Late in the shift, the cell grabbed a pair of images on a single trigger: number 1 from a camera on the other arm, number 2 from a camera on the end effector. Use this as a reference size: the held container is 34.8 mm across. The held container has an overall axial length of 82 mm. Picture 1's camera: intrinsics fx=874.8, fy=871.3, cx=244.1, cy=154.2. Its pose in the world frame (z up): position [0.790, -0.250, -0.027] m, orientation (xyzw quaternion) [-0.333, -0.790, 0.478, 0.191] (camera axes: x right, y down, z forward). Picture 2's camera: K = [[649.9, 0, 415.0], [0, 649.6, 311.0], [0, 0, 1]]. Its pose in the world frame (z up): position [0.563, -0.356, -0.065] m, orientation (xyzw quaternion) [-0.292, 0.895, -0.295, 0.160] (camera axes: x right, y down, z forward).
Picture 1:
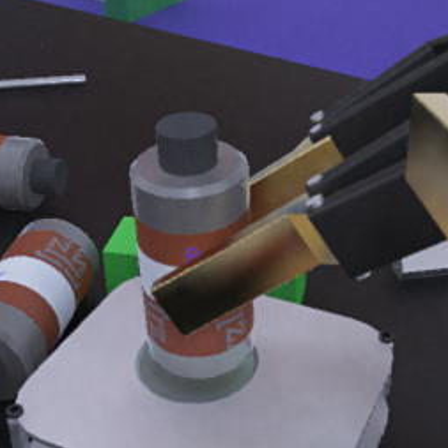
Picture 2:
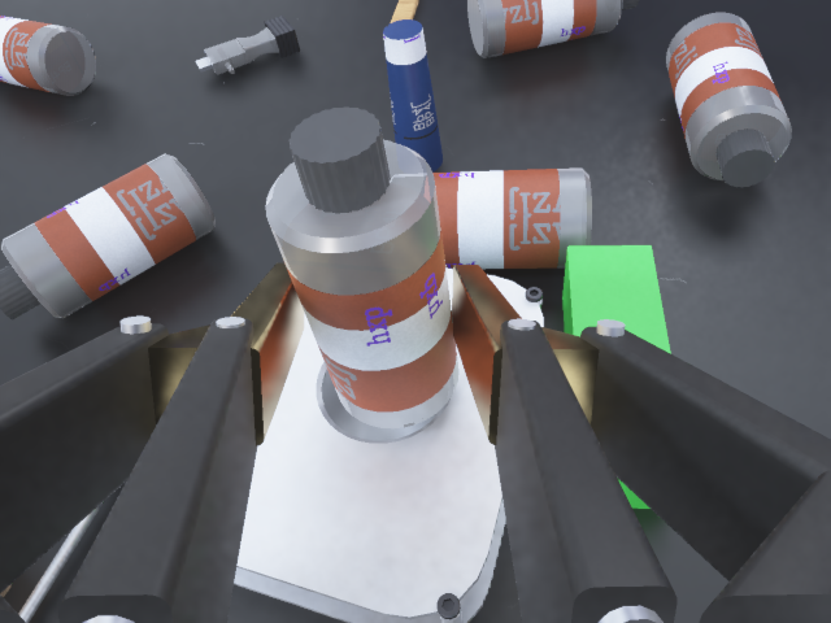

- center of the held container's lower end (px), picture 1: (202, 345)
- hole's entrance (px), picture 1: (196, 359)
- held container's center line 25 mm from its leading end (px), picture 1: (197, 284)
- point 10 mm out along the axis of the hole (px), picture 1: (195, 335)
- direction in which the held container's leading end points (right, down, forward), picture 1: [0.03, 0.88, 0.48]
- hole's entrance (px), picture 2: (384, 379)
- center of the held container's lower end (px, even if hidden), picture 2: (397, 377)
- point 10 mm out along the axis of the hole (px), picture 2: (379, 360)
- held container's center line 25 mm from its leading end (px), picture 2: (383, 322)
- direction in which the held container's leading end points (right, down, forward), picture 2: [0.12, 0.63, 0.76]
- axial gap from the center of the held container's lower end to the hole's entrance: 2.5 mm
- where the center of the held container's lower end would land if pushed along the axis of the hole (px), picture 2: (399, 382)
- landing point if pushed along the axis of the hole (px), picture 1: (202, 351)
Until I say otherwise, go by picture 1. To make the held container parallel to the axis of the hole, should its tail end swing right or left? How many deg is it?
1 degree right
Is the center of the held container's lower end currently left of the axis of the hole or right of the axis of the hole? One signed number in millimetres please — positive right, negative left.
1.9
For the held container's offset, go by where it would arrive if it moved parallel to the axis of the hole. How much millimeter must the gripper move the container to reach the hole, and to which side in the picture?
1.9 mm to the left
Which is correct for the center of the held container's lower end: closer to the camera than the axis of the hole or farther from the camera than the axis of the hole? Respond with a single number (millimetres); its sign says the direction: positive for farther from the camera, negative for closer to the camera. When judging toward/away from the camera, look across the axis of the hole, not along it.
3.8
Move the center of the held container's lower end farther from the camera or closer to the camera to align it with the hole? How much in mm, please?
3.8 mm closer
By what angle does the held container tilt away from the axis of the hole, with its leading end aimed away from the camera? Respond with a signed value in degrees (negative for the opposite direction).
0
